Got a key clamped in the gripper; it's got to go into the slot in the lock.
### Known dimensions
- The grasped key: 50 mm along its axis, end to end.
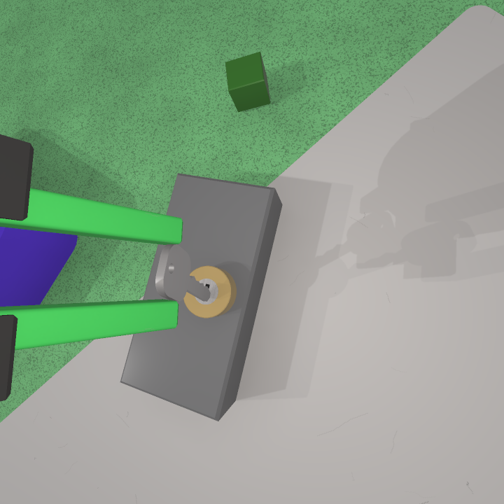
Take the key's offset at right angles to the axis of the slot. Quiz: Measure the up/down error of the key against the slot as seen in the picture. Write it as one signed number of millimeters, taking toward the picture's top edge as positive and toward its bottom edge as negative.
-2 mm
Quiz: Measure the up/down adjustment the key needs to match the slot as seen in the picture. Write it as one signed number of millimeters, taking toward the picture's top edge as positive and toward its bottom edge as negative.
+2 mm
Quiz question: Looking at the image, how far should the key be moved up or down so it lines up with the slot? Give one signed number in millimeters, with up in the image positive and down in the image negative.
+2 mm
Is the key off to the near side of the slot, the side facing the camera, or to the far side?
near
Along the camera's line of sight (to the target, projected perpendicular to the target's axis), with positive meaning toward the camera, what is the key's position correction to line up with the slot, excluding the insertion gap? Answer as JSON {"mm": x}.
{"mm": -2}
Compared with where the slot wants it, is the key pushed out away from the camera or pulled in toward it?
Pulled in
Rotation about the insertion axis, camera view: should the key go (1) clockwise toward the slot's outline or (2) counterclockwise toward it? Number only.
1
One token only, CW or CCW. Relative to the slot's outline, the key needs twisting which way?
CW
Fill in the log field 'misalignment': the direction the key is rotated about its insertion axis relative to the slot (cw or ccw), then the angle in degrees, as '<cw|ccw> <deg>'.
ccw 11
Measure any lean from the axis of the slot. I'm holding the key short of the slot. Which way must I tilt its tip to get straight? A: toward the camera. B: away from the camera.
A
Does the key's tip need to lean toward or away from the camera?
It needs to lean toward the camera.
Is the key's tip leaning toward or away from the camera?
It's leaning away from the camera.
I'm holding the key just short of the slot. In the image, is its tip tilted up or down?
Down
